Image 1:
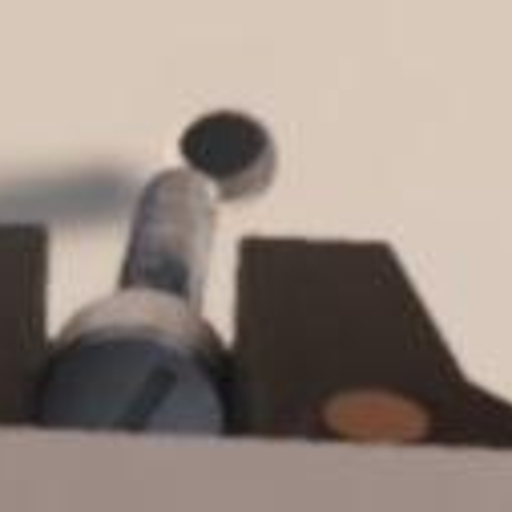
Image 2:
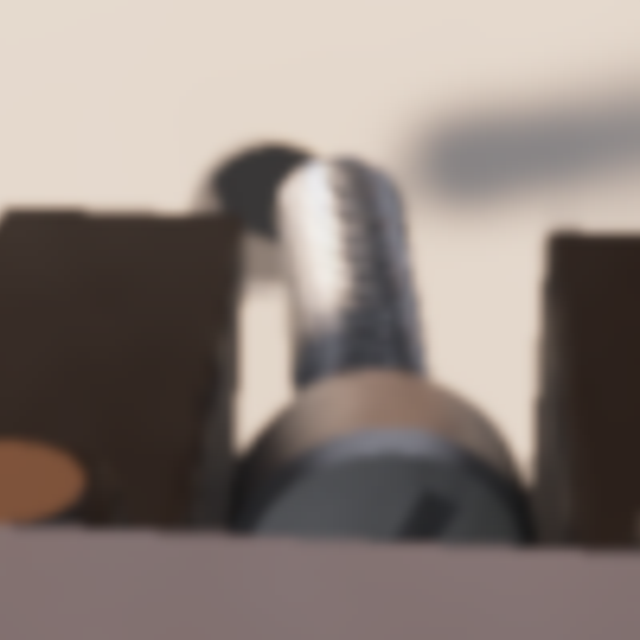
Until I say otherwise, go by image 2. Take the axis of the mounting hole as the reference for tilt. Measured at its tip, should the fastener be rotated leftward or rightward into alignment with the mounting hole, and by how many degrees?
Rightward, 5°

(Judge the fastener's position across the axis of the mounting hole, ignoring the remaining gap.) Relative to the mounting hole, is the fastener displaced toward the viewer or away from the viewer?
Toward the viewer

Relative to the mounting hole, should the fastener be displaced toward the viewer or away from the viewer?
Away from the viewer

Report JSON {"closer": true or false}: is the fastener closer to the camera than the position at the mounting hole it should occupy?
{"closer": true}

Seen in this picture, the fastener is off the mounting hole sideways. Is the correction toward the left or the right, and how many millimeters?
Toward the left, 3.1 mm

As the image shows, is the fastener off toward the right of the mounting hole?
Yes
